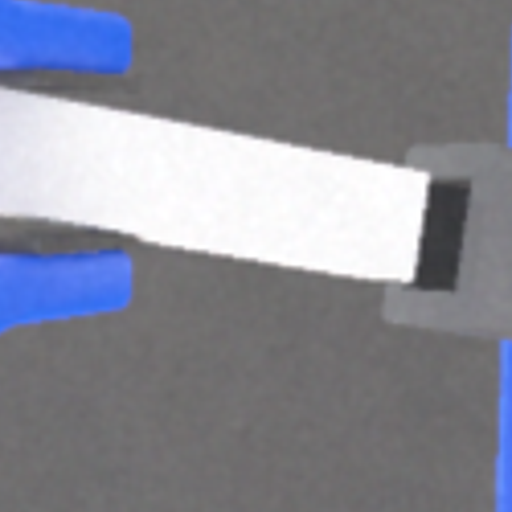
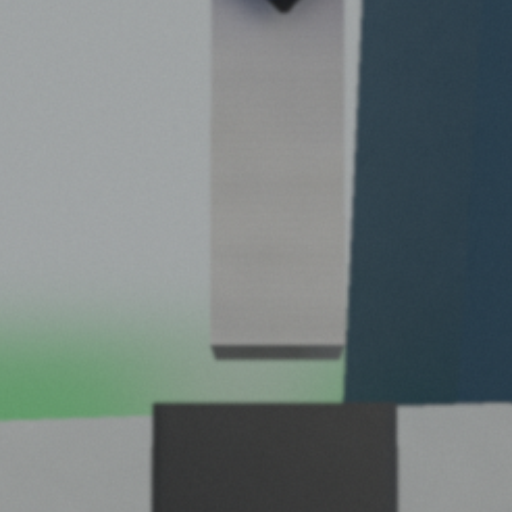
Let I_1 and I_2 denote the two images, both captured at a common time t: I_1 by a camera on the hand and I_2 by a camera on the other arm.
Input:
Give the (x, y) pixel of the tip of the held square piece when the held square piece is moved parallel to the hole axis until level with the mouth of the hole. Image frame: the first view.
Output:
(437, 234)
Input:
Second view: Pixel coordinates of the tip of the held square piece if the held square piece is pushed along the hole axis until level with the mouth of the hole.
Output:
(277, 412)
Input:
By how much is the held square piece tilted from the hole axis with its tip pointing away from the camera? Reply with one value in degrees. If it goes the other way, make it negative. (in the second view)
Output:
0
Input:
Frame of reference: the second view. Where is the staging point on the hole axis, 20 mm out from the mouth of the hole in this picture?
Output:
(274, 116)
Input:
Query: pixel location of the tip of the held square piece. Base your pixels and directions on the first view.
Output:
(395, 226)
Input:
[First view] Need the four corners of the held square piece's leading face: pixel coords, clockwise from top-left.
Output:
(379, 175), (428, 173), (412, 280), (363, 277)
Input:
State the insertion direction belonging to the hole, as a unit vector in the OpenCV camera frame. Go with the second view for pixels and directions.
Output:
[0.00, 1.00, -0.10]
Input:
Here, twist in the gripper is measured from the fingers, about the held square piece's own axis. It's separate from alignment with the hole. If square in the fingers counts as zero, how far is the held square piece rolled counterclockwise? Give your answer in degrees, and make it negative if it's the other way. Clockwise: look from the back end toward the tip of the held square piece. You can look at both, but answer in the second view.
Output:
1
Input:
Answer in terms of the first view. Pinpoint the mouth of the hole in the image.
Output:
(436, 234)
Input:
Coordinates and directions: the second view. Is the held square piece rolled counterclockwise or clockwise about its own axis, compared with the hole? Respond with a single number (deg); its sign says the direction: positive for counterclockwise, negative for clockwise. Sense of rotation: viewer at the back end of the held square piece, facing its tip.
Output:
0
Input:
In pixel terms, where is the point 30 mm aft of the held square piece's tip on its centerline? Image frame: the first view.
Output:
(41, 160)
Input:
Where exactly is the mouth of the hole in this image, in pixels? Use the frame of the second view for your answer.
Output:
(274, 412)
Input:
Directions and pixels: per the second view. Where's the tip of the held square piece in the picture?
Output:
(277, 353)
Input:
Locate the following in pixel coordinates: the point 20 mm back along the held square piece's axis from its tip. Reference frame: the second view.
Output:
(277, 58)
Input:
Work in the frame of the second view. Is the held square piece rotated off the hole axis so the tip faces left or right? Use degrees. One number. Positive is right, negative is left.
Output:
0
